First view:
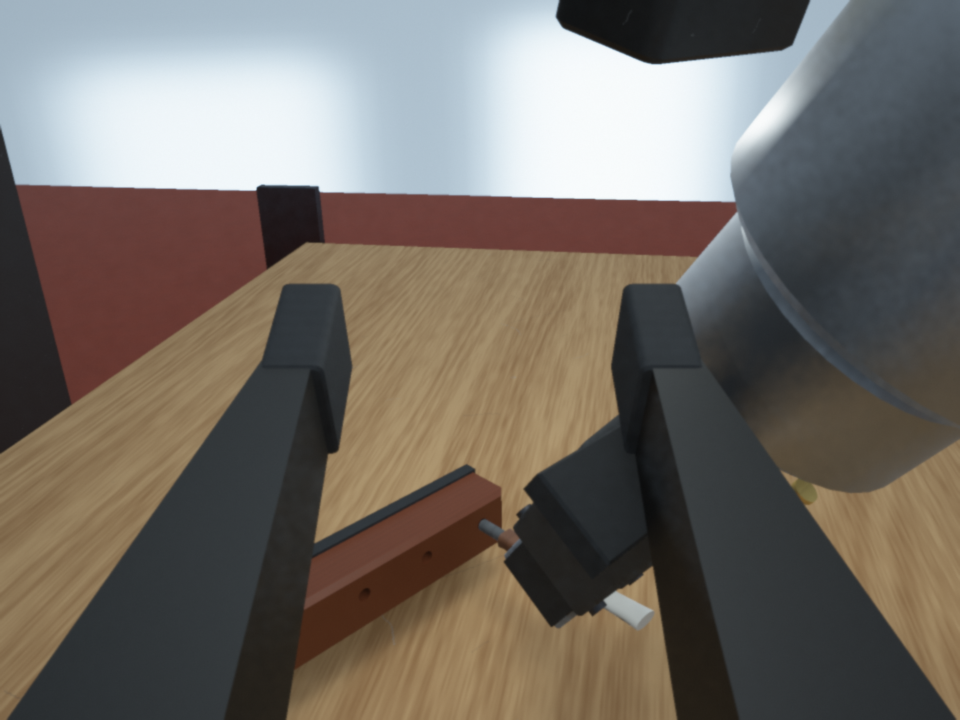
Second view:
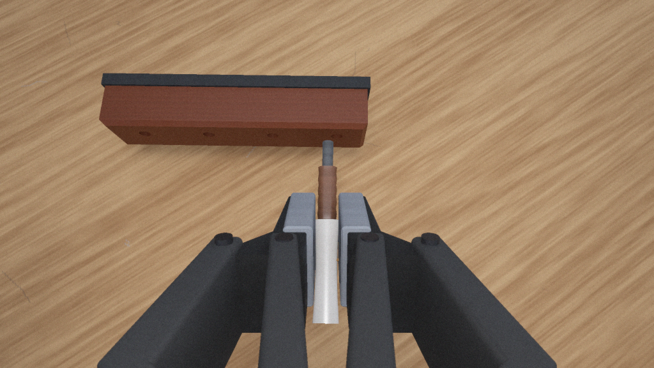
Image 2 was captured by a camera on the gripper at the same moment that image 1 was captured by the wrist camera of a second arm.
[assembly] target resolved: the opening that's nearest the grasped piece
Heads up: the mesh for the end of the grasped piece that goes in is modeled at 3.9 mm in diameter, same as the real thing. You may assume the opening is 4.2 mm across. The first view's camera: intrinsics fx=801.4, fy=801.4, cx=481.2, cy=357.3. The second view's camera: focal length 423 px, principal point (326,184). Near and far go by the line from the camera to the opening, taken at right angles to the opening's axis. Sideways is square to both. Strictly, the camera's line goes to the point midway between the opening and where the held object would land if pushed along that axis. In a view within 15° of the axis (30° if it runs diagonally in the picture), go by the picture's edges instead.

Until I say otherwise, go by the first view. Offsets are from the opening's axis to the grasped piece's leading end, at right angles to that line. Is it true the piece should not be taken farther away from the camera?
No
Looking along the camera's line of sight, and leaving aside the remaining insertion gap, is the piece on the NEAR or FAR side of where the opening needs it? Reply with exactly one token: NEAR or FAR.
NEAR
